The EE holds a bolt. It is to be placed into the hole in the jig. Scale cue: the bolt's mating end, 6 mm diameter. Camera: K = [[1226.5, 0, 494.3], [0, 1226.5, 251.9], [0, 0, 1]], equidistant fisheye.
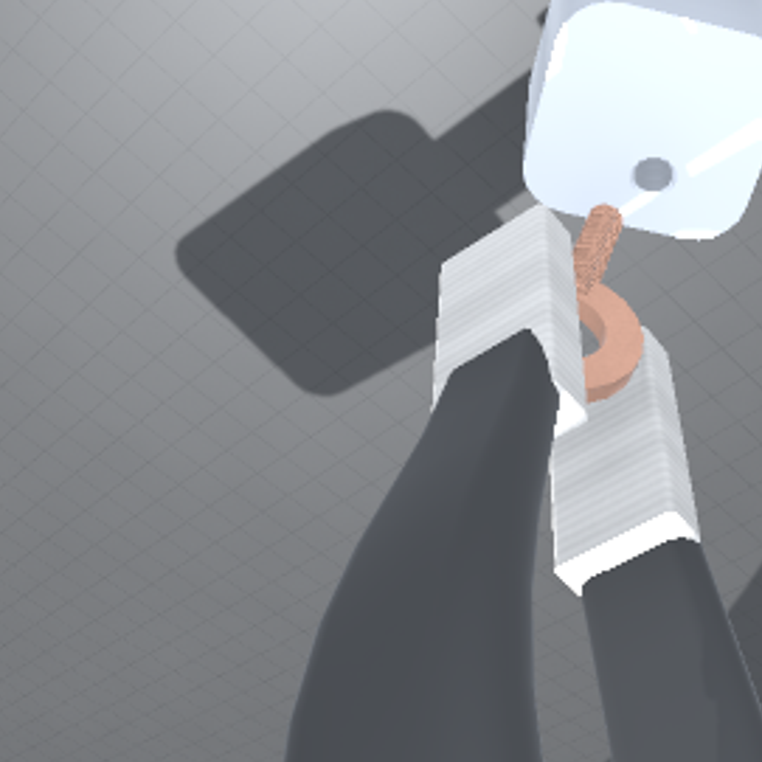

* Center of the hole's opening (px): (653, 177)
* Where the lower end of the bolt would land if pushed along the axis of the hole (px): (605, 200)
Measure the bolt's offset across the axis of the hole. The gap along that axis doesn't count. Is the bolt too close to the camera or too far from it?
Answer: Too far
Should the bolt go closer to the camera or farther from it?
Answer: Closer
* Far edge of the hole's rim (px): (654, 193)
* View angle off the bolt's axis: 36 degrees
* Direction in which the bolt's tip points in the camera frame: [0.30, -0.57, 0.77]
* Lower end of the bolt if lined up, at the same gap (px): (655, 195)
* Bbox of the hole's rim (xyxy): [633, 160, 672, 193]
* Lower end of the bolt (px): (606, 218)
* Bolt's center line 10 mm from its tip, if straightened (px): (607, 253)
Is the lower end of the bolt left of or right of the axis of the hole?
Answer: Left
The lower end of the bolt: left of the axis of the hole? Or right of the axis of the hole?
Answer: Left
